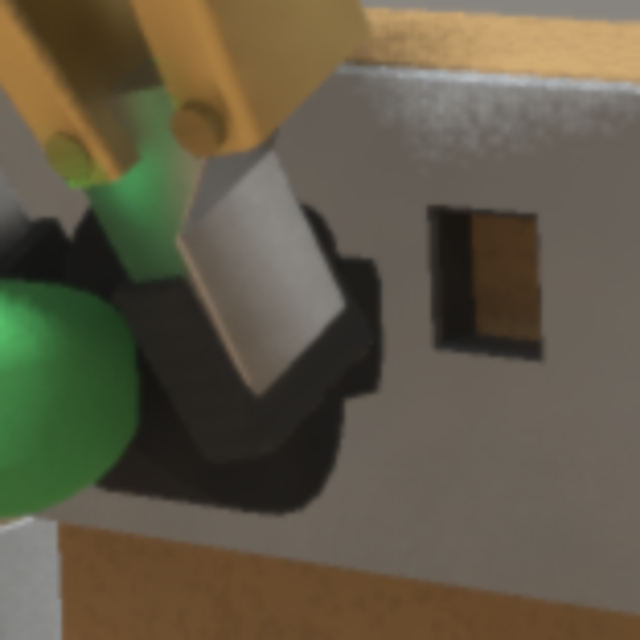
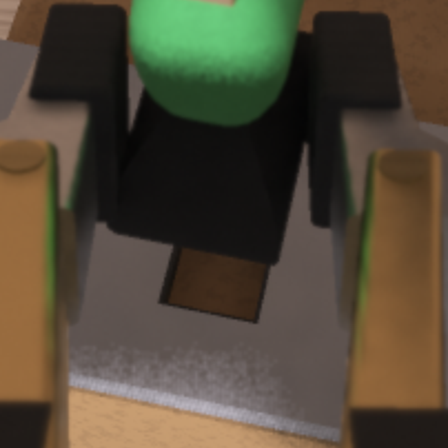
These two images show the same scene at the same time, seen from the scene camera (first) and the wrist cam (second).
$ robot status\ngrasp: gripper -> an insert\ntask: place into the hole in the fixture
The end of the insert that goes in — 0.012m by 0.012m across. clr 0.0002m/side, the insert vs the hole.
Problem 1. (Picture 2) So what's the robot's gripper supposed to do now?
It's lined up and straight, so slide it straight in.
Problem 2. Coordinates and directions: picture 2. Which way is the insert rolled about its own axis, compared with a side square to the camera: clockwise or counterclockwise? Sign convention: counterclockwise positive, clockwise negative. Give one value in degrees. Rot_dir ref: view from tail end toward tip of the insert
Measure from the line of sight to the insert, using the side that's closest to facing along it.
-13
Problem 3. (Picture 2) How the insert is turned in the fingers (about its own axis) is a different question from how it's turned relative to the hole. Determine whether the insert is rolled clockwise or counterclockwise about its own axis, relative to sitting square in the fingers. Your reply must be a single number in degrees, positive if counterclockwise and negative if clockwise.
-11
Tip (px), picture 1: [354, 313]
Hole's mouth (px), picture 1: [484, 282]
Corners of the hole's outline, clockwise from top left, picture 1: [432, 211], [532, 221], [537, 354], [438, 342]
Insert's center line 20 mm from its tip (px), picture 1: [199, 349]
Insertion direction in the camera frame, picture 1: [0.64, -0.05, 0.77]
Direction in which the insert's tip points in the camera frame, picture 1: [0.64, -0.06, 0.77]
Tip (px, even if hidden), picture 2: [219, 210]
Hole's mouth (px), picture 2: [218, 267]
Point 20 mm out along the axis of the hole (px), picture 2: [219, 202]
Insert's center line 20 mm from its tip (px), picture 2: [219, 131]
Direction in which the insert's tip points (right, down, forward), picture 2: [-0.04, 0.49, 0.87]
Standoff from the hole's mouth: 18 mm
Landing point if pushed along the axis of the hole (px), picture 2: [218, 267]
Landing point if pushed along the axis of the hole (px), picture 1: [484, 282]
